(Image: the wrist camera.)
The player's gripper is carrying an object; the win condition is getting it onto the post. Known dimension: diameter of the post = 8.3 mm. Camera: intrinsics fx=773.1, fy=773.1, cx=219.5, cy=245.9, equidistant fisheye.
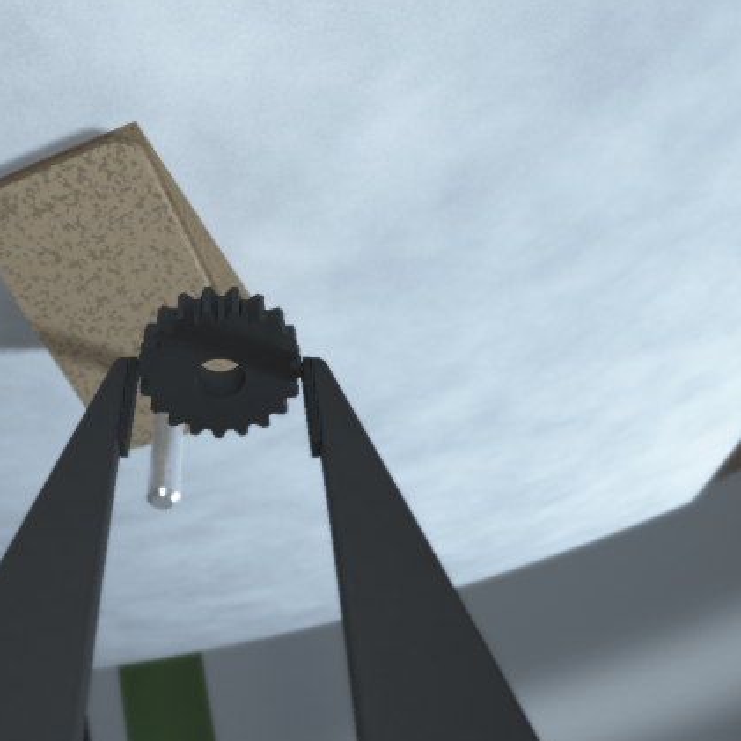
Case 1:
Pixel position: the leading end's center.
[219, 352]

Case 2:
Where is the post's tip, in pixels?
[162, 502]

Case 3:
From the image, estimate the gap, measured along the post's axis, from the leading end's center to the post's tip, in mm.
6 mm

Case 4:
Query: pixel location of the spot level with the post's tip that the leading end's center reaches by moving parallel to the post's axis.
[219, 335]

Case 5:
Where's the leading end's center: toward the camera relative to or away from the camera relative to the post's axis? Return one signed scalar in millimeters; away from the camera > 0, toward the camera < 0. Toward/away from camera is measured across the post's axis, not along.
-52

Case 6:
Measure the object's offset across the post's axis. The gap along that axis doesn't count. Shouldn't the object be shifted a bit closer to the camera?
No

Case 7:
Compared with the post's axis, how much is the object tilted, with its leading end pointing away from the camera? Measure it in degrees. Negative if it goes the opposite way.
0.0

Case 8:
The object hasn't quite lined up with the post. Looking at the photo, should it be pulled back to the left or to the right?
It should be pulled back to the left.

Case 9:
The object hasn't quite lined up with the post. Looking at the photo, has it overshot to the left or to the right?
It has overshot to the right.
